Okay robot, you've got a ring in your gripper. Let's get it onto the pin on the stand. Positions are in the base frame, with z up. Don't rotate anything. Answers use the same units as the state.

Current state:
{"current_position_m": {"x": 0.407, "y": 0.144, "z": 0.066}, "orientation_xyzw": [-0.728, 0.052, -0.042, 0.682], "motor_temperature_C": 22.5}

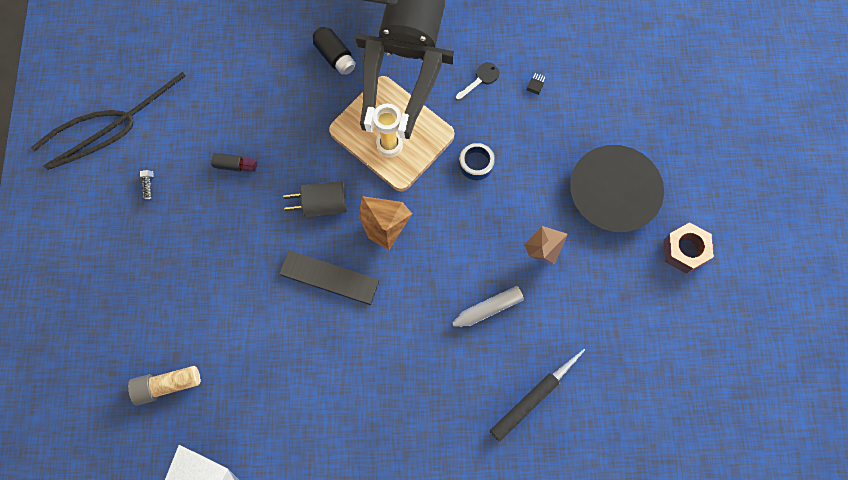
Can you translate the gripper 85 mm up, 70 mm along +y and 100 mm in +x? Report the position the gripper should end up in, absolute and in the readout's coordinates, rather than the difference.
{"x": 0.507, "y": 0.214, "z": 0.151}
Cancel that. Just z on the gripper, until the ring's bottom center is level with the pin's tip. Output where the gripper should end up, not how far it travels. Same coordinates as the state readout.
{"x": 0.407, "y": 0.144, "z": 0.066}
